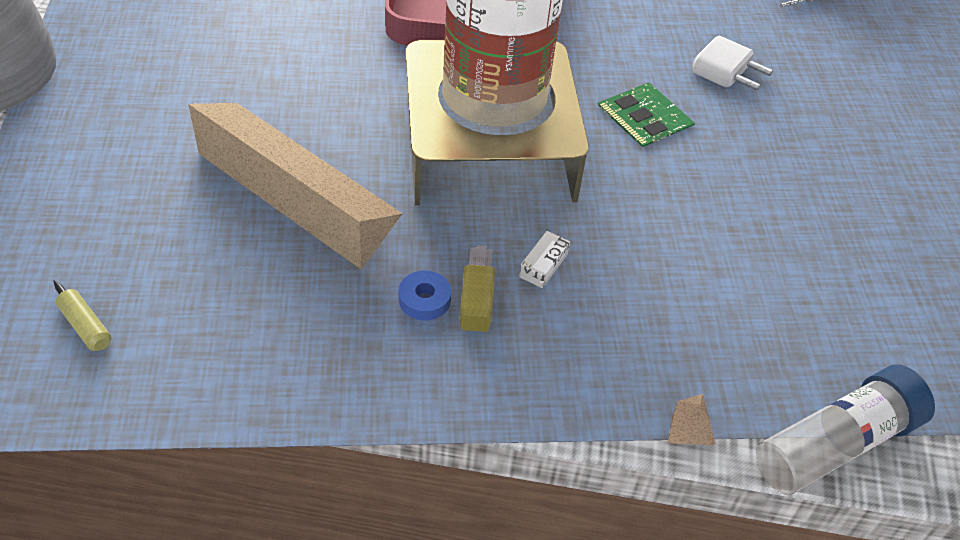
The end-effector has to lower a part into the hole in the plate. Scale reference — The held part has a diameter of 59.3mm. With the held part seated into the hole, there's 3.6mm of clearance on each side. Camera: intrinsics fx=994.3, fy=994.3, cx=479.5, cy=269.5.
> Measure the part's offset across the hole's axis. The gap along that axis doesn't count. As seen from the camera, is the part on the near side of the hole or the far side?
near

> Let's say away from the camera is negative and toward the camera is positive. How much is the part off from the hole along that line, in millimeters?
+1.8 mm

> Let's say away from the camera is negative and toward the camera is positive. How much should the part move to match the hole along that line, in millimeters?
-1.8 mm

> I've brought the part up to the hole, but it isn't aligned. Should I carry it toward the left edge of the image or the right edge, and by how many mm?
The right edge, 1.3 mm

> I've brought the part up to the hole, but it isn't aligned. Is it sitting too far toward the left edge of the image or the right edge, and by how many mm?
The left edge, 1.3 mm

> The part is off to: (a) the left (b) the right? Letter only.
a
